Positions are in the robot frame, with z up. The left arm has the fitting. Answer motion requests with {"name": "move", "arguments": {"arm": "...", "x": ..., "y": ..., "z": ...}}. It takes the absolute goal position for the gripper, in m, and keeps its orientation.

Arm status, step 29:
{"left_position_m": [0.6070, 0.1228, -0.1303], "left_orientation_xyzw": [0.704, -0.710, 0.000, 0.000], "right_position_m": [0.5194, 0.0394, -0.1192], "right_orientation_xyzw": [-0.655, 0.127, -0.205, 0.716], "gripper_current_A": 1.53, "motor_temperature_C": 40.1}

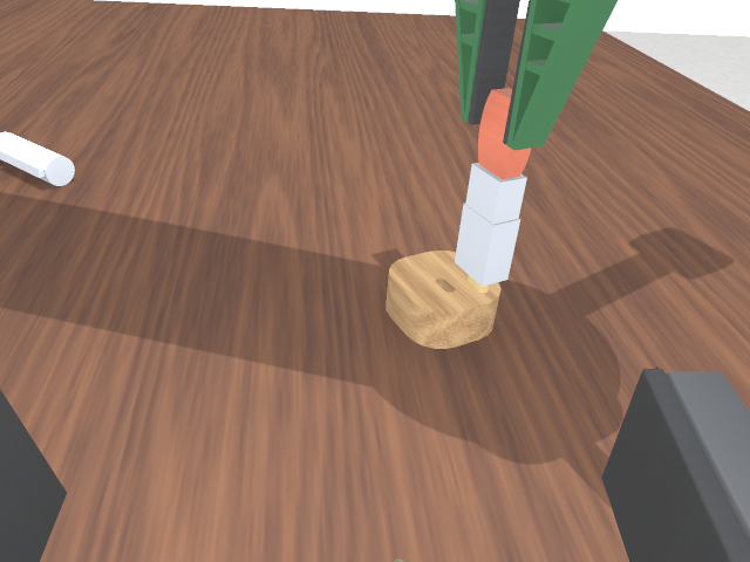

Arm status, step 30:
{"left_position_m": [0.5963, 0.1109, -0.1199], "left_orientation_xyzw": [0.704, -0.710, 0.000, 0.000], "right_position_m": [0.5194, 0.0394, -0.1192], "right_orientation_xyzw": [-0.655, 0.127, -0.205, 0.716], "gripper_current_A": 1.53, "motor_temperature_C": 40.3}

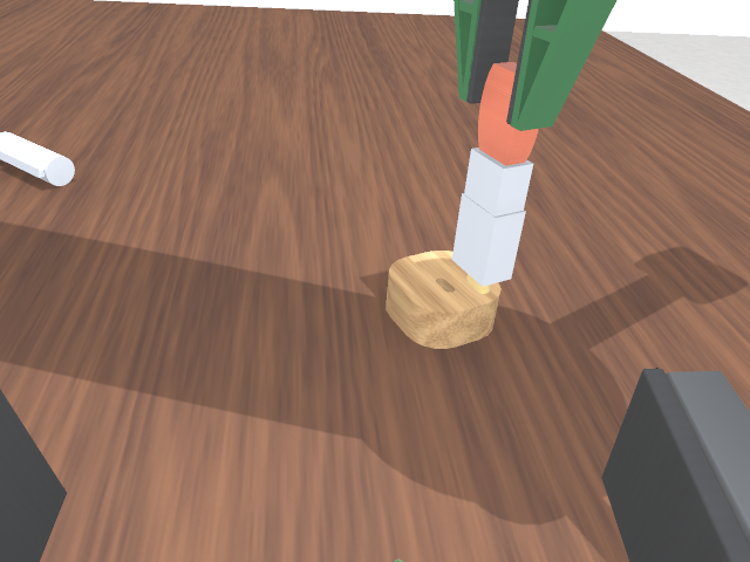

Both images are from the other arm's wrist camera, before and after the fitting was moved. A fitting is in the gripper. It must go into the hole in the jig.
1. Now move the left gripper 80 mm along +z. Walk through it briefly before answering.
Now at [0.5963, 0.1109, -0.1199]
Move by [0.0000, 0.0000, 0.0800]
x: 0.5963 + 0.0000 = 0.5963
y: 0.1109 + 0.0000 = 0.1109
z: -0.1199 + 0.0800 = -0.0399
Answer: {"name": "move", "arguments": {"arm": "left", "x": 0.5963, "y": 0.1109, "z": -0.0399}}
